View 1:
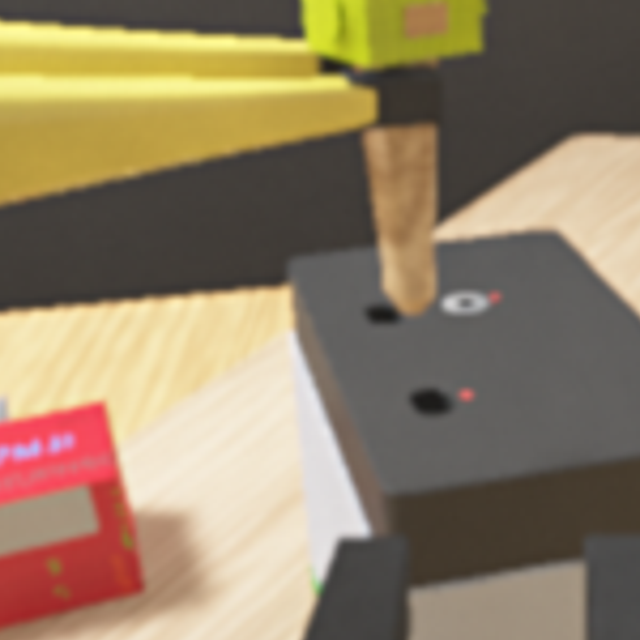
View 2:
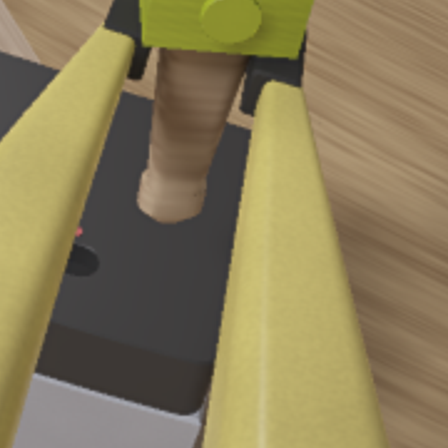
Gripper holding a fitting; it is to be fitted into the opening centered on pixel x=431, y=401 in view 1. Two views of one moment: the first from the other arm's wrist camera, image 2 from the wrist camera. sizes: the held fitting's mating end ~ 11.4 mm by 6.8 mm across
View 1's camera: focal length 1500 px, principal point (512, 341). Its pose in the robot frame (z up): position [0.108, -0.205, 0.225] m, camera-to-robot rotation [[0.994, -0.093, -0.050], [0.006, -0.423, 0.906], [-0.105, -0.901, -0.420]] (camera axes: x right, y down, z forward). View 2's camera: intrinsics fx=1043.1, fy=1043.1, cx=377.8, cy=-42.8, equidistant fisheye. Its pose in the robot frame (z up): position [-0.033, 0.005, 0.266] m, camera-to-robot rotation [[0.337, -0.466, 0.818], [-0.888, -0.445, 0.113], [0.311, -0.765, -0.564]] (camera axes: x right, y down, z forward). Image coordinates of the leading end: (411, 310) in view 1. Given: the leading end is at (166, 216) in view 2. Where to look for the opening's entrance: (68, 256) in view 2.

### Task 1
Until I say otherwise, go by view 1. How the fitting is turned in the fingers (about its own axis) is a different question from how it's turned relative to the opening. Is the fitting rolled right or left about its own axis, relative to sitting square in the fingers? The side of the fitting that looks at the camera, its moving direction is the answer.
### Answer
Right

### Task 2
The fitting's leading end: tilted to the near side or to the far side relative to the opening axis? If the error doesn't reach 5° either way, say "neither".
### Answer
neither

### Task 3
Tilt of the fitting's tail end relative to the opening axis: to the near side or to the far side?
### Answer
Far side

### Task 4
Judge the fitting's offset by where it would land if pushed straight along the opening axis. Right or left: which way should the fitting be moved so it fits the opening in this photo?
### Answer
right

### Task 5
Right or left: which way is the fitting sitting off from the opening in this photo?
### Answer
left

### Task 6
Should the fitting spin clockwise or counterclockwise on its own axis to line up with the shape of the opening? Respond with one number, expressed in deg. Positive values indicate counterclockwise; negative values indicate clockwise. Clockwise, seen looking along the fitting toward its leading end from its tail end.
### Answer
-17

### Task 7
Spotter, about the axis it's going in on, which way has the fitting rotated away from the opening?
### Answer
Counterclockwise

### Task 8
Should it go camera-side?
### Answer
No.
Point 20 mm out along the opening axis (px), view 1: (426, 306)
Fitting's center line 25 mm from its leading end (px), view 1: (402, 172)
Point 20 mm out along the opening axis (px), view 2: (81, 189)
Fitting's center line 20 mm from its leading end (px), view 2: (184, 135)
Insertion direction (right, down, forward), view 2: [-0.32, 0.81, 0.50]
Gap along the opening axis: 26.6 mm
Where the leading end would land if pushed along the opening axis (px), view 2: (142, 304)
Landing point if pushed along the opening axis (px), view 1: (419, 443)

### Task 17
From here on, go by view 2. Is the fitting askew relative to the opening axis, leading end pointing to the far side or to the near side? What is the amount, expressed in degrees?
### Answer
0°

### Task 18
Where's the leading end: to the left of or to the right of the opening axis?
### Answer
Right

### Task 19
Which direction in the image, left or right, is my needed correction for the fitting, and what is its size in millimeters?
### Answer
Left, 16.1 mm
